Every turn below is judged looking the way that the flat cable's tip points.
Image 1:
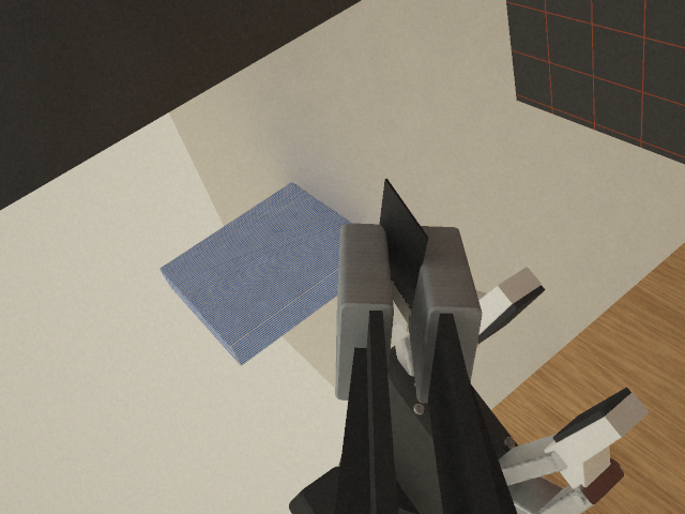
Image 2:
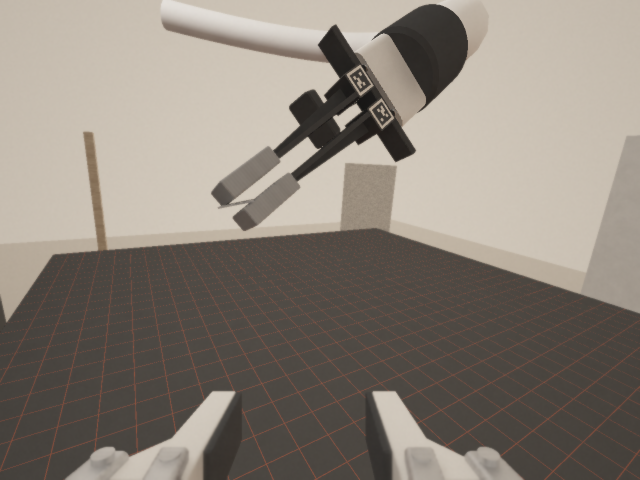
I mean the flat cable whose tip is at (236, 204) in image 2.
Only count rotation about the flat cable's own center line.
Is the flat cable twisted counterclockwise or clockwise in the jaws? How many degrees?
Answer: 27° counterclockwise
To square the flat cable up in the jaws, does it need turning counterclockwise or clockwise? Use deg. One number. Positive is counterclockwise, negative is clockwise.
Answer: -27
